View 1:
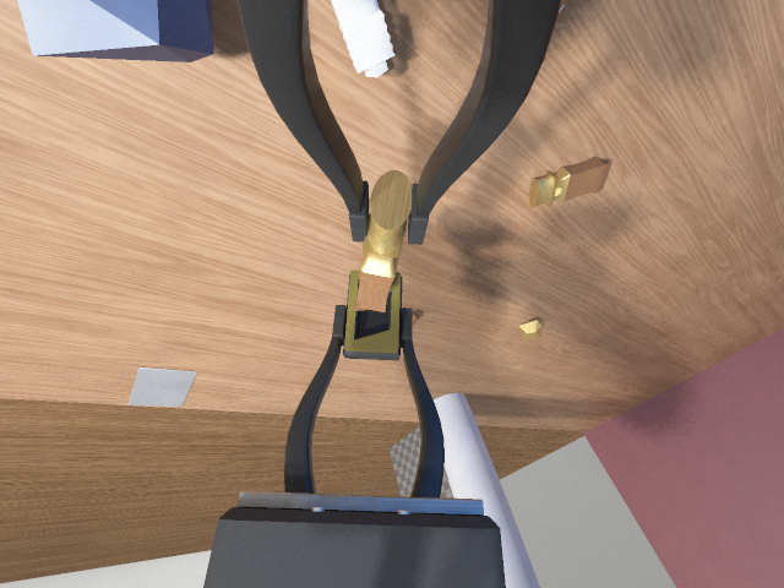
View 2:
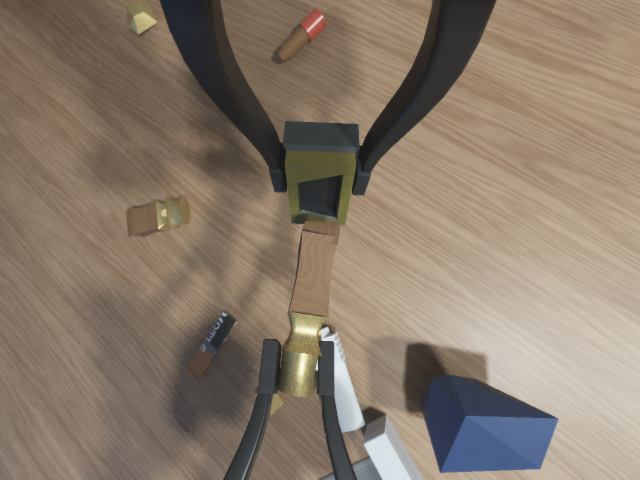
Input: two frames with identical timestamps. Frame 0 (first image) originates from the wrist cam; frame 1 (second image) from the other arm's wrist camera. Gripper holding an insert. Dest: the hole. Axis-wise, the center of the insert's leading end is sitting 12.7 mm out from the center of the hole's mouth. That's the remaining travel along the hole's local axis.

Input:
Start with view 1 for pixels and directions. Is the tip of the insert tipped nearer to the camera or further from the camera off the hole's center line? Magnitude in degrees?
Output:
11° nearer
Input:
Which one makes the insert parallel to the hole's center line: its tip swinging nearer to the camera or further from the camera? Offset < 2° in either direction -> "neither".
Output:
further
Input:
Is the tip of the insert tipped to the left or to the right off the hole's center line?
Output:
left
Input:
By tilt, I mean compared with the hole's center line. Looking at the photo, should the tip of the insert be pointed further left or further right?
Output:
It should be pointed further right.
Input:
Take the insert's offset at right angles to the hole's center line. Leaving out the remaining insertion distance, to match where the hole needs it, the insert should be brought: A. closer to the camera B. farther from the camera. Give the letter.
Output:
A
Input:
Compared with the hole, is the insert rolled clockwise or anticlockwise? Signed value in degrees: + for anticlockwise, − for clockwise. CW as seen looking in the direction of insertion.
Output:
-7
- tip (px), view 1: [373, 291]
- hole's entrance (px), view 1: [373, 308]
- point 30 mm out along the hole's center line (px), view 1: [372, 289]
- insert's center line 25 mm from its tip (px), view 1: [379, 262]
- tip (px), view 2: [318, 229]
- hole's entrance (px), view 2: [319, 199]
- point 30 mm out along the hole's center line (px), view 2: [317, 260]
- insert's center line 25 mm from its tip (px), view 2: [310, 286]
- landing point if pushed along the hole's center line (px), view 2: [319, 206]
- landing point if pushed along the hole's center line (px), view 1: [373, 299]
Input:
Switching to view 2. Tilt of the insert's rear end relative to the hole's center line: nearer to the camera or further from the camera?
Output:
further
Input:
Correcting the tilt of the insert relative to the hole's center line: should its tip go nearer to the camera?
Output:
no
